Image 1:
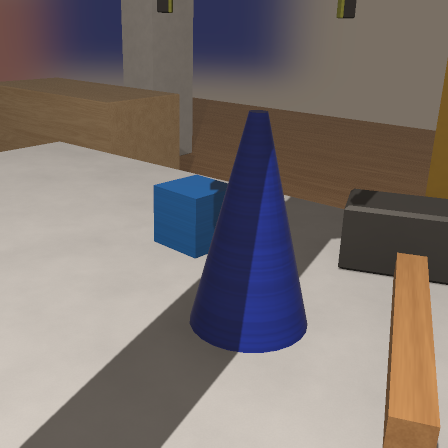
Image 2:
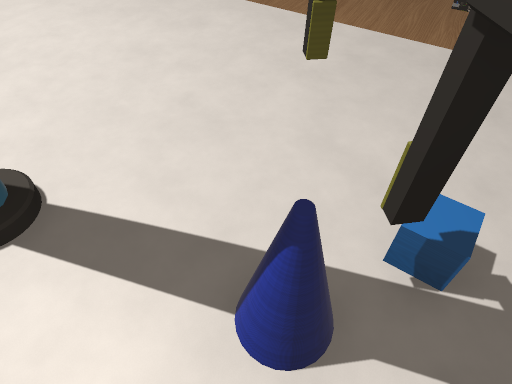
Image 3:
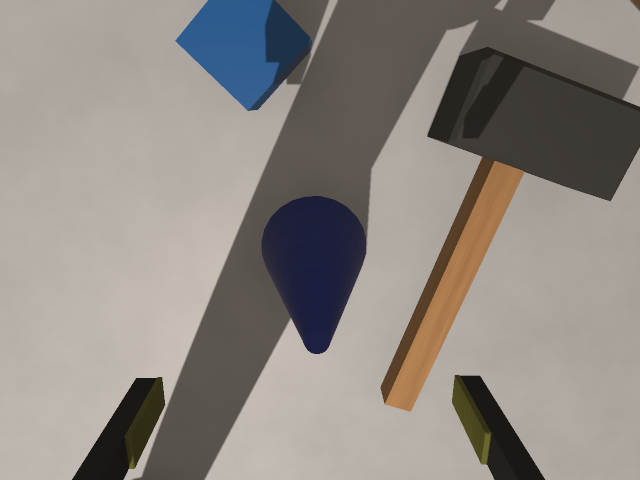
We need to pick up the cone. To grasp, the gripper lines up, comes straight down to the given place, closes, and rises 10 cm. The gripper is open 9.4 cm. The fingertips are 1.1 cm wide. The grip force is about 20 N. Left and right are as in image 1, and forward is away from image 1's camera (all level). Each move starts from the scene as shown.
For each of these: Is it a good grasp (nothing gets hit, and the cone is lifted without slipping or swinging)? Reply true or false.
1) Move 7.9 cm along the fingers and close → false
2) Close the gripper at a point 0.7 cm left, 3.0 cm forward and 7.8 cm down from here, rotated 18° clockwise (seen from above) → false
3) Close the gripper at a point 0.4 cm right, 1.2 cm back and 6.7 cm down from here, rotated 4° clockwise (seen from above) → true
